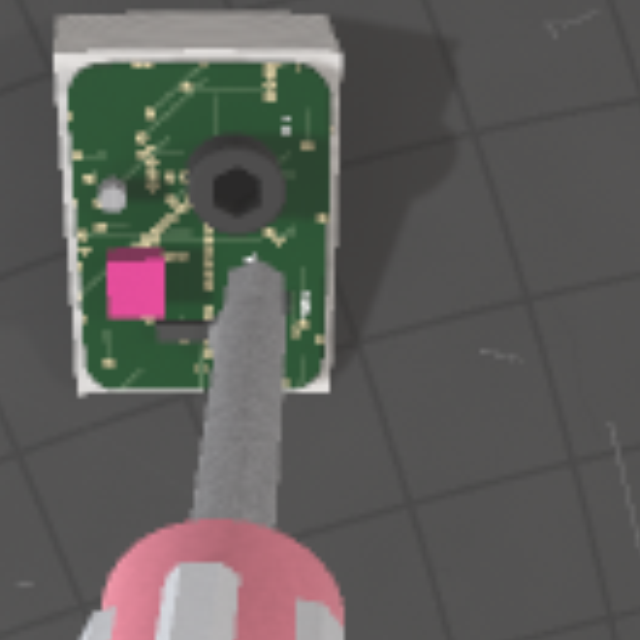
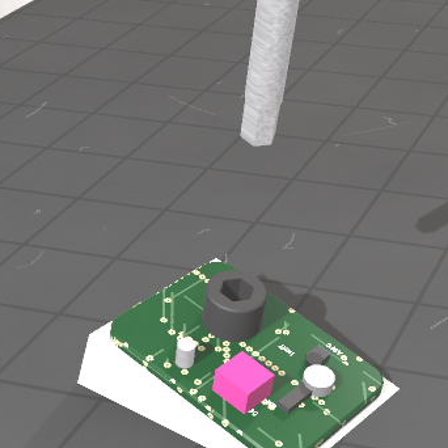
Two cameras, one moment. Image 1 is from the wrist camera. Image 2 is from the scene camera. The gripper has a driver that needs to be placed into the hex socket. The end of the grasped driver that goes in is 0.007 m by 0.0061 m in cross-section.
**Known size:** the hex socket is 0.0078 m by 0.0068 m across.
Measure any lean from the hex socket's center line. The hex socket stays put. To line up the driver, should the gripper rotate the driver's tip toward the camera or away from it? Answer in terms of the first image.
Rotate the tip 3° away from the camera.
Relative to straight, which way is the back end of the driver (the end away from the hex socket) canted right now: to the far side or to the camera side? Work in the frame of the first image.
Far side
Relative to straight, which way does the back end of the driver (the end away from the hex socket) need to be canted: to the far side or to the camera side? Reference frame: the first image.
Camera side
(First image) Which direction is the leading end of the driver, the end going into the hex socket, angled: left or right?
right
